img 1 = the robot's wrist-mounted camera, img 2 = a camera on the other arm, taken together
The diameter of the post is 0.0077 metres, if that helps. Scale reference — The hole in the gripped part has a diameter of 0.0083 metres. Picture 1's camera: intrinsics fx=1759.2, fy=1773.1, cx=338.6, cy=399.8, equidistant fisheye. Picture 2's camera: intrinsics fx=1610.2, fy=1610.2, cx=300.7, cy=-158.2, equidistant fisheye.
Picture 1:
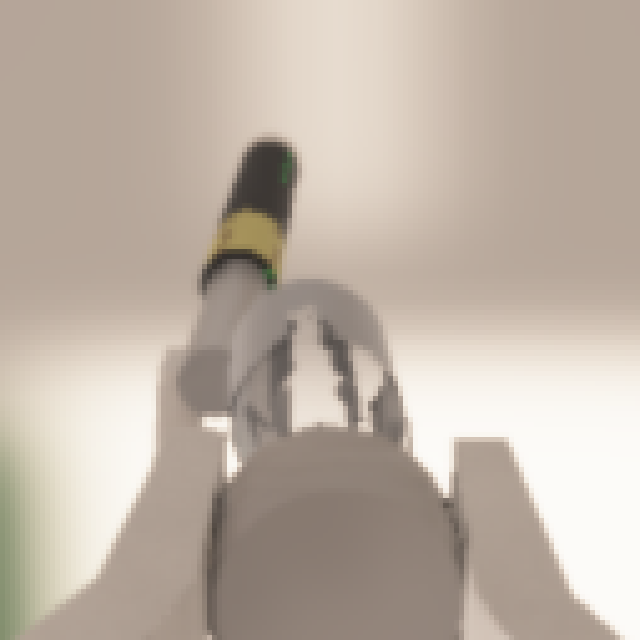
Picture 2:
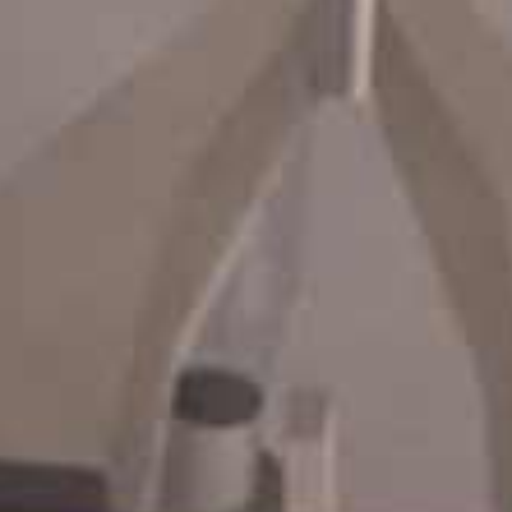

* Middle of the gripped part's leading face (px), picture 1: (309, 355)
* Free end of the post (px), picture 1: (213, 383)
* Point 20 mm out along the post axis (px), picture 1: (196, 447)
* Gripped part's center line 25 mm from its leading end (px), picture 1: (318, 433)
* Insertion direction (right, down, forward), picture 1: [0.01, -0.31, 0.95]
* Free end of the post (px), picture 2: (343, 80)
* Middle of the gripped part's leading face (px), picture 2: (238, 88)
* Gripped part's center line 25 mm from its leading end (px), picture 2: (222, 297)
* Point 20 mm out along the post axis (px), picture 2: (335, 259)
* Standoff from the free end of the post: 4 mm
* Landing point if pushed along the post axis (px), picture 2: (239, 54)
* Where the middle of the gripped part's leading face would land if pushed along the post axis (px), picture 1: (310, 345)
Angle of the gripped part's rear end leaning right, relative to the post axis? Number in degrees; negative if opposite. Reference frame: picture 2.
-3
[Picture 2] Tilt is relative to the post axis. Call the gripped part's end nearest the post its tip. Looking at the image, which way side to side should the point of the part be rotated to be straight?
Left
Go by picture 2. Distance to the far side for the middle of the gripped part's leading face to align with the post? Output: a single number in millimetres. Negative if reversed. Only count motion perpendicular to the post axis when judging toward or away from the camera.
-5
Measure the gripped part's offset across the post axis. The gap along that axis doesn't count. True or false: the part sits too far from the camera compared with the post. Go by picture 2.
True
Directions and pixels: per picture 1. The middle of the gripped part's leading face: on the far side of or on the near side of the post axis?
Near side
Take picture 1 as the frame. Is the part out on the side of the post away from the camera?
No
